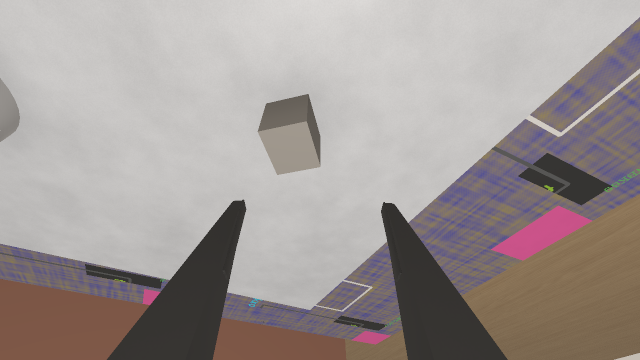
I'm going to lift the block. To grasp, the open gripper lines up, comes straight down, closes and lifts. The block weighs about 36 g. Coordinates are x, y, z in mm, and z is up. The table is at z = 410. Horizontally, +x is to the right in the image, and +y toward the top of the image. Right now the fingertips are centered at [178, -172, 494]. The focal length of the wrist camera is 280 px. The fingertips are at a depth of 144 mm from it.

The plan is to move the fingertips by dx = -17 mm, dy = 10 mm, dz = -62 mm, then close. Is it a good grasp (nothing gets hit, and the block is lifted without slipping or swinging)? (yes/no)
yes
